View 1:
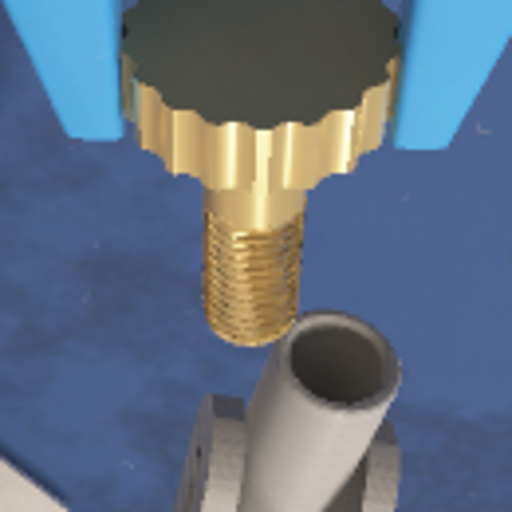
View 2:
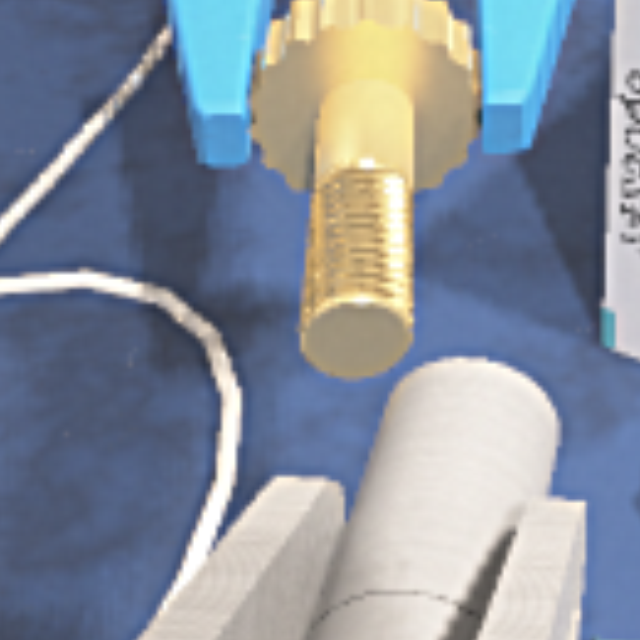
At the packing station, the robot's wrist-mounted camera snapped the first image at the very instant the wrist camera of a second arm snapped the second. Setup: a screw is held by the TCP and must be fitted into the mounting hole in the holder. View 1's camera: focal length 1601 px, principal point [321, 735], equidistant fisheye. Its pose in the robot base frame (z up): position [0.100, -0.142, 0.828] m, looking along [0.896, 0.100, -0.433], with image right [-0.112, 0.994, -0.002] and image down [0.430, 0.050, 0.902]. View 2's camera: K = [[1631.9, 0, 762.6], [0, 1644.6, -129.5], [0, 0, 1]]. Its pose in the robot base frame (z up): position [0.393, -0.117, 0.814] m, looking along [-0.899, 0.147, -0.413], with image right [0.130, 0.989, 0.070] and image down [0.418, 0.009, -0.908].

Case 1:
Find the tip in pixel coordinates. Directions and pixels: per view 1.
[250, 310]

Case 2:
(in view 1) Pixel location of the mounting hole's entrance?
[338, 359]

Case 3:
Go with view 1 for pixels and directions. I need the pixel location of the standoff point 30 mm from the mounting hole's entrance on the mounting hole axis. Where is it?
[409, 210]

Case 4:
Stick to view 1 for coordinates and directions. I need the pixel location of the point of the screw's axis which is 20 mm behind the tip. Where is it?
[254, 207]

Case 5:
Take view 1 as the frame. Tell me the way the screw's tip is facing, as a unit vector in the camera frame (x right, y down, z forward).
[-0.06, 0.37, 0.93]

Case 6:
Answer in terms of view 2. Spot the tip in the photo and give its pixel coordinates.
[355, 340]

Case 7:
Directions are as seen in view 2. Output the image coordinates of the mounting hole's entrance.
[473, 424]

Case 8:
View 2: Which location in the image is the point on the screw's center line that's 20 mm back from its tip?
[362, 215]

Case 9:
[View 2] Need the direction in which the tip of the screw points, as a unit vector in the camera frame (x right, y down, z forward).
[0.18, 0.48, -0.86]

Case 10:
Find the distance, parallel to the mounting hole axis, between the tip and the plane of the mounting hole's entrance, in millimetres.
9 mm

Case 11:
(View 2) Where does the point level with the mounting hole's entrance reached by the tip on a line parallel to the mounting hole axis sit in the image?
[333, 399]

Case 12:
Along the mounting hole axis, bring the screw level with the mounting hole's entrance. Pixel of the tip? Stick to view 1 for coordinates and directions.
[234, 351]

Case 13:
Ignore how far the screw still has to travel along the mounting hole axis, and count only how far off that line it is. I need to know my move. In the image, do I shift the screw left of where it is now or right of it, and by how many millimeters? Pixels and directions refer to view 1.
Right of it, 13 mm

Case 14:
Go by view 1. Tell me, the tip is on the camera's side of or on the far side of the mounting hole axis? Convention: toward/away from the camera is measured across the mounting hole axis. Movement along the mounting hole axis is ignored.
camera's side

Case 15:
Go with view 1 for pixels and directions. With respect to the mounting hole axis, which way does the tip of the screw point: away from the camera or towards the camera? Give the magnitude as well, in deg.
7 degrees away

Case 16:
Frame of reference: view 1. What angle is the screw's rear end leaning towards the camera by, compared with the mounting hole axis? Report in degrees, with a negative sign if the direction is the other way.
+7

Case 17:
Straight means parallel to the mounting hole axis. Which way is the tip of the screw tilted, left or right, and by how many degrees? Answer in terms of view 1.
Right, 11 degrees

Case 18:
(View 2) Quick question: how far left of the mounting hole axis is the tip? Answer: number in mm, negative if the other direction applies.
+14

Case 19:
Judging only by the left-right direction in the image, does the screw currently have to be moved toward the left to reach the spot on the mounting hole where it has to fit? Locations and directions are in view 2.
No
